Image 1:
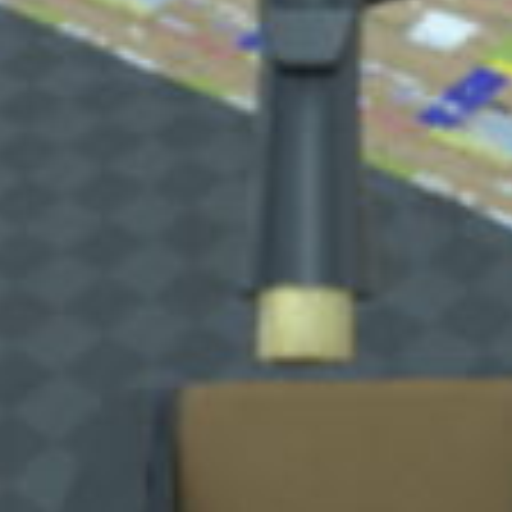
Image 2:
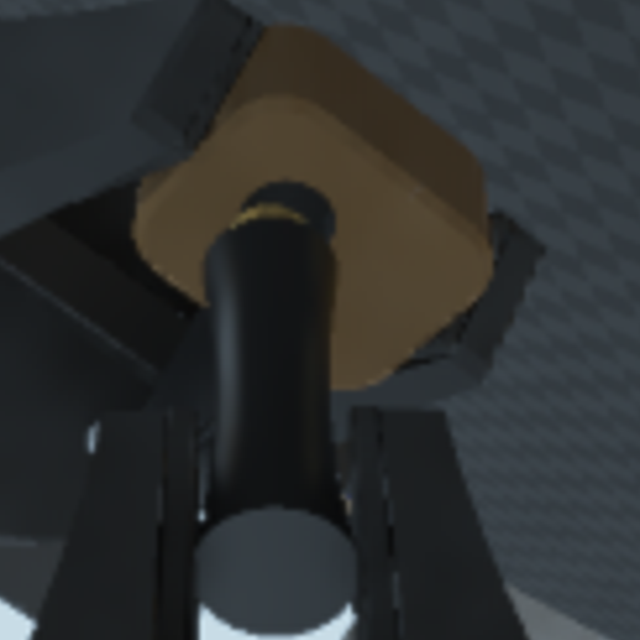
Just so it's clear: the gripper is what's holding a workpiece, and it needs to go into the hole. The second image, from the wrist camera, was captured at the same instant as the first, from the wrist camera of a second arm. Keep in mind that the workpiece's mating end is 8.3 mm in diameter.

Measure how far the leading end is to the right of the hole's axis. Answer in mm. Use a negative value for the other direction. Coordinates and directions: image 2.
-1.6
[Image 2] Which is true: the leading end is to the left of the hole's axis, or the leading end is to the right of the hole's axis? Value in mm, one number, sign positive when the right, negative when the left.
-1.6
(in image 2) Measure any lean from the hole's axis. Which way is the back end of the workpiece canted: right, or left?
It's canted right.
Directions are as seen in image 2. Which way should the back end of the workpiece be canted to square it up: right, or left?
It should be canted left.
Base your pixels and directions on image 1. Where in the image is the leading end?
x=304, y=361
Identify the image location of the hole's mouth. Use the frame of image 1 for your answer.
x=314, y=386
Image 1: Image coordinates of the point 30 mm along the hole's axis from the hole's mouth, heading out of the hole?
x=310, y=62
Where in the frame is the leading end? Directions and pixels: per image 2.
x=269, y=240
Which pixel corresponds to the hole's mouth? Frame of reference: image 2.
x=287, y=222
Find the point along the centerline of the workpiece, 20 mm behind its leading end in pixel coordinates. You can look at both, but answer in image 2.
x=271, y=362
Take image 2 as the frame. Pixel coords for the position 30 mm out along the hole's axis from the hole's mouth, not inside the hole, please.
x=277, y=414
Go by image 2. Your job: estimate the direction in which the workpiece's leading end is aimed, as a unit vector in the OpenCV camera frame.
[0.04, -0.46, 0.89]
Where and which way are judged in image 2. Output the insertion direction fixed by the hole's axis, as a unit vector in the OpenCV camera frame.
[0.09, -0.47, 0.88]
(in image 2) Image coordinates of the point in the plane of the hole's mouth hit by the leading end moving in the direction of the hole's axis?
x=270, y=227
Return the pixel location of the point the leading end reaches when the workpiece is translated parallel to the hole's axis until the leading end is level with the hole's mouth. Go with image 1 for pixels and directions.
x=304, y=386
